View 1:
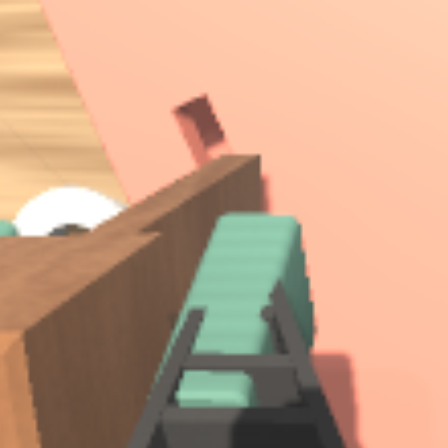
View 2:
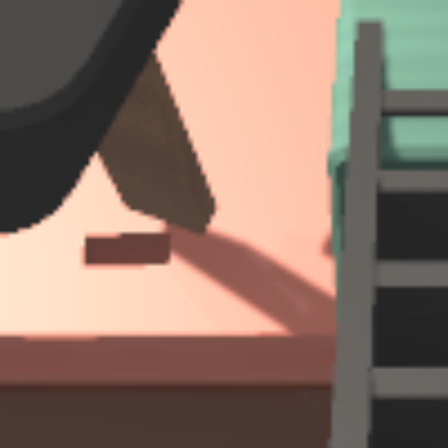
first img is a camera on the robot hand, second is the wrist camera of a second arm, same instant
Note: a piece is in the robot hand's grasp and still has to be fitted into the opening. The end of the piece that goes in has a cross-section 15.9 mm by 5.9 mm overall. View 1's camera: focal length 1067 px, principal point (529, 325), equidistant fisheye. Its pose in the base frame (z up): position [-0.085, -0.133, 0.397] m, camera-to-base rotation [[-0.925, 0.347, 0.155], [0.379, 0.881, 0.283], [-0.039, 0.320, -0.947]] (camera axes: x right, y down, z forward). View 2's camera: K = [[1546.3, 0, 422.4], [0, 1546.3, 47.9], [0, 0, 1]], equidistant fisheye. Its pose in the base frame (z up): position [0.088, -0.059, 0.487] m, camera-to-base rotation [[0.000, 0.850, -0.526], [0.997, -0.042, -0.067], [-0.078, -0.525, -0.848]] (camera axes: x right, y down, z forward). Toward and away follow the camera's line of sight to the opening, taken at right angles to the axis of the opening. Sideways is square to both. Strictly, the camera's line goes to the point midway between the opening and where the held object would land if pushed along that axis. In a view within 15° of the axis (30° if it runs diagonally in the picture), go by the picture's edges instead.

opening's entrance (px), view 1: (210, 149)
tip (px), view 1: (243, 208)
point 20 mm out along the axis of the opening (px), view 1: (163, 173)
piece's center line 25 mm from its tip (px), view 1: (192, 248)
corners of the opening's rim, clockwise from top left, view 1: (171, 110), (205, 93), (249, 188), (214, 204)
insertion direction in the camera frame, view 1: [0.04, -0.32, 0.95]
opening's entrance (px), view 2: (126, 249)
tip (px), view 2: (171, 207)
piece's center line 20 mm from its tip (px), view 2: (144, 150)
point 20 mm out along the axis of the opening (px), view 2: (97, 200)
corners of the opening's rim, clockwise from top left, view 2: (85, 234), (171, 233), (168, 265), (81, 266)
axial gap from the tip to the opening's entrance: 8 mm
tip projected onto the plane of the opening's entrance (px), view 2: (181, 227)
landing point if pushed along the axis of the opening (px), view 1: (259, 196)

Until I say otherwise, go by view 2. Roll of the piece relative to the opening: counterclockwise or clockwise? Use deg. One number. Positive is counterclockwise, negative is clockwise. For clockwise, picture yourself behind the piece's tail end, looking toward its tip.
-22

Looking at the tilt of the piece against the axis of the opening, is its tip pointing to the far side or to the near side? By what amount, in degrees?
near side, 2°

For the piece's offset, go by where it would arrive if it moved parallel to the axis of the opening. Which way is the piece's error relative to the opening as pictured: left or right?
Right

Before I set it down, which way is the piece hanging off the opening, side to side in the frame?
Right

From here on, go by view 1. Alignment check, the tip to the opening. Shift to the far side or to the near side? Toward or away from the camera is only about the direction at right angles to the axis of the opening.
far side
